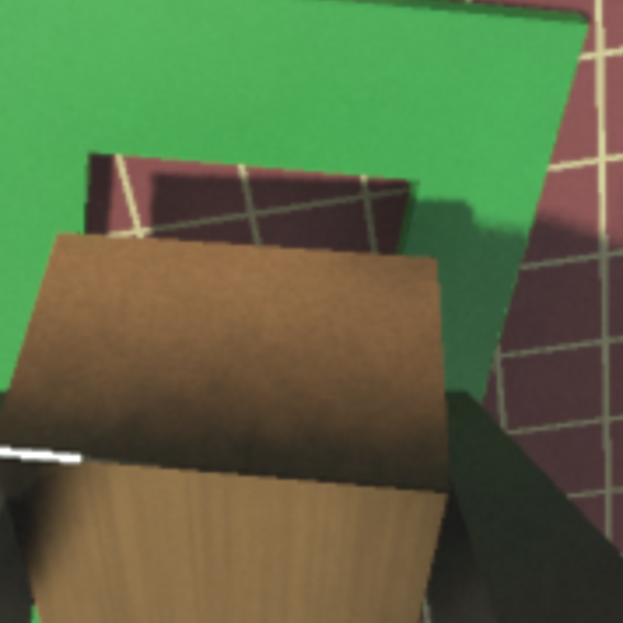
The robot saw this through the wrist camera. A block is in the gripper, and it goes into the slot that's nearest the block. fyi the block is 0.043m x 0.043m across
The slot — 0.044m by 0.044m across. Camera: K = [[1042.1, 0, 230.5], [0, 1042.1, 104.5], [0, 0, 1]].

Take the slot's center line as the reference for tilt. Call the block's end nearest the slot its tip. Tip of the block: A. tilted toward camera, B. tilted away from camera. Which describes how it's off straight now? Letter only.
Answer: A

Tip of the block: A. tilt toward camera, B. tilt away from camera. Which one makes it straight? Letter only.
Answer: B

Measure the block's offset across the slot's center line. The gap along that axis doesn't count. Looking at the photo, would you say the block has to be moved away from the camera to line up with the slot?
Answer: Yes

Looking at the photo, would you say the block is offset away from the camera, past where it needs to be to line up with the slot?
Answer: No

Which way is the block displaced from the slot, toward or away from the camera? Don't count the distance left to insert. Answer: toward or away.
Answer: toward

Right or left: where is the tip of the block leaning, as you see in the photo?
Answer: right

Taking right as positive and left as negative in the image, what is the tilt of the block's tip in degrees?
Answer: 7°

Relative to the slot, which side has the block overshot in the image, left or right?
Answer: Right

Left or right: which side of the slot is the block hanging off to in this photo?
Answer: right

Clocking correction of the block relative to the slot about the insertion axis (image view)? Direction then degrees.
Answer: CW 6 deg

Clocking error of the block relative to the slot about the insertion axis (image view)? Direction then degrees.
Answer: CCW 6 deg
